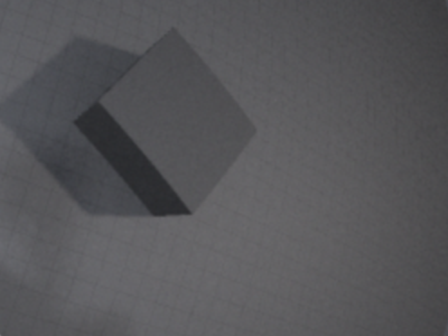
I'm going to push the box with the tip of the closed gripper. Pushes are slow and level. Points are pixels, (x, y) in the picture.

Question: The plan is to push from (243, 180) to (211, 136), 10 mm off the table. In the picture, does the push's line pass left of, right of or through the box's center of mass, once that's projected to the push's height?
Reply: Right of it

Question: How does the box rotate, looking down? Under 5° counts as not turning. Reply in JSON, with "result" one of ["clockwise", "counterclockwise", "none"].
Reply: {"result": "counterclockwise"}
